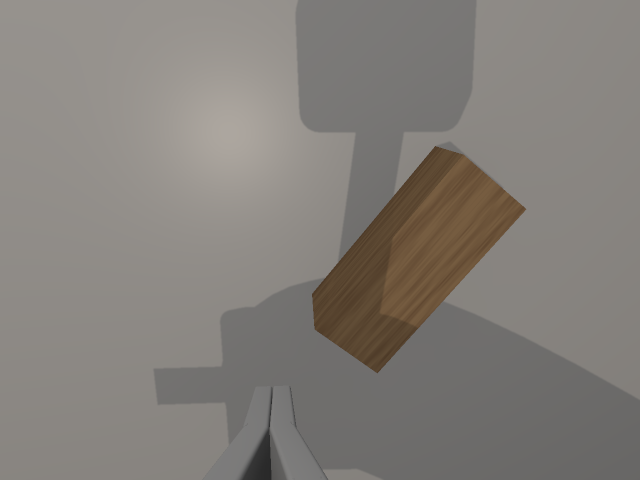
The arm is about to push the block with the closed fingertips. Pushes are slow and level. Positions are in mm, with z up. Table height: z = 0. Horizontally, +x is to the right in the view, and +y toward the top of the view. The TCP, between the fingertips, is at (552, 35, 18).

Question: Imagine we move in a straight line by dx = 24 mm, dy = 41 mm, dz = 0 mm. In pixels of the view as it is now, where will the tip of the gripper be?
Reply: (348, 300)

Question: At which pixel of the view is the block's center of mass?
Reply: (407, 256)

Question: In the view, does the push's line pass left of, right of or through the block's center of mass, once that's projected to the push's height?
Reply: Left of it

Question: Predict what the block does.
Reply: It slides, and turns clockwise by about 15° (seen from above).
